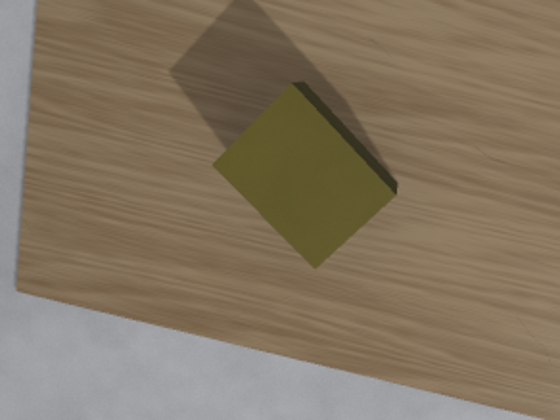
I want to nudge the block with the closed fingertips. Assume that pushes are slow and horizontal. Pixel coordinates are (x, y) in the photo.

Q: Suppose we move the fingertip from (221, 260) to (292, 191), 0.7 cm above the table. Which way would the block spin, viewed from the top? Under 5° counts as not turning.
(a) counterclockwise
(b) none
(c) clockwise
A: b
